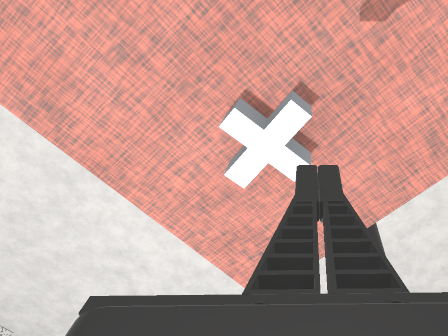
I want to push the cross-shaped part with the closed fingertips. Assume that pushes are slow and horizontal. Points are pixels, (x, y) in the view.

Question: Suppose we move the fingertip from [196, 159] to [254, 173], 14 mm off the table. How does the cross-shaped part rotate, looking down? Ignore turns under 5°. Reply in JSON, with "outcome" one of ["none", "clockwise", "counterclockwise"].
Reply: {"outcome": "counterclockwise"}
